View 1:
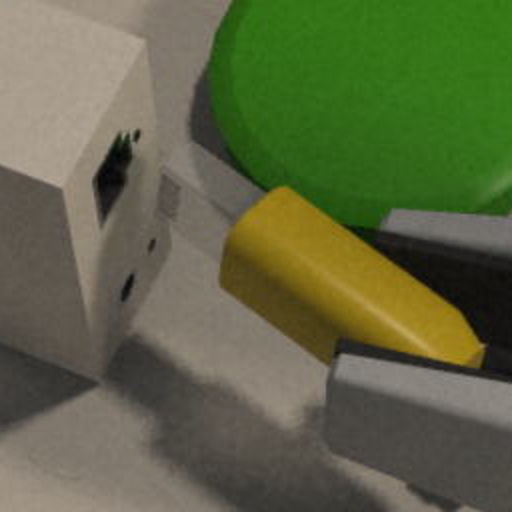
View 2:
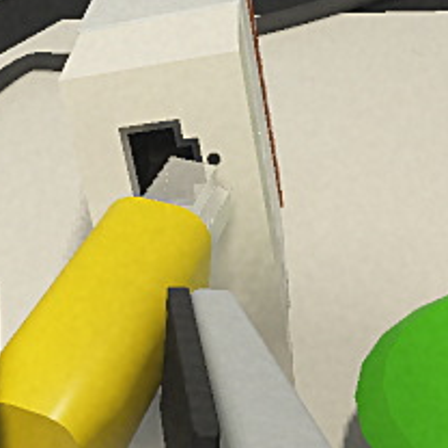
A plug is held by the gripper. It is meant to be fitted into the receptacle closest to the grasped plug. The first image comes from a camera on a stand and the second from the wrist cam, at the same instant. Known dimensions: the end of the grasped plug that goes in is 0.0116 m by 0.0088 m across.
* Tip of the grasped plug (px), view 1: (172, 177)
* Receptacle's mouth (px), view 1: (110, 181)
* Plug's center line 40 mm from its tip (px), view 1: (386, 333)
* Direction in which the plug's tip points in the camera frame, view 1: [-0.78, -0.58, 0.24]
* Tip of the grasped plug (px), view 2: (192, 195)
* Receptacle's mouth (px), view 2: (157, 166)
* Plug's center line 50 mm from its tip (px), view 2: (44, 432)
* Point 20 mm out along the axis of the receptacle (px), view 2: (147, 230)
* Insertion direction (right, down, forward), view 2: [0.22, -0.40, 0.89]
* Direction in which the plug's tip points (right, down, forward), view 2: [0.46, -0.43, 0.77]
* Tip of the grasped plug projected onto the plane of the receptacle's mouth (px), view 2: (194, 173)
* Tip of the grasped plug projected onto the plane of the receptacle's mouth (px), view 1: (126, 160)
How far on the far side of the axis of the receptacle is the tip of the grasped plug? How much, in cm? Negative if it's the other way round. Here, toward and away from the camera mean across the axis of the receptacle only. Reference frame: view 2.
0.05
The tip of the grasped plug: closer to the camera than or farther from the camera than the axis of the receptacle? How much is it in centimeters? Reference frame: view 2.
Farther, 0.05 cm
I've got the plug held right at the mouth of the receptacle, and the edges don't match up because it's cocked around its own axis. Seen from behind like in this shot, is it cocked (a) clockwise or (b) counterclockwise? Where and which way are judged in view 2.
a
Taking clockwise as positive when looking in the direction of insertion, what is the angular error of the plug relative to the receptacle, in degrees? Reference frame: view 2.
14°
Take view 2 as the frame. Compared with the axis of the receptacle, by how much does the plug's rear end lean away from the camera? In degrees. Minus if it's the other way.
5
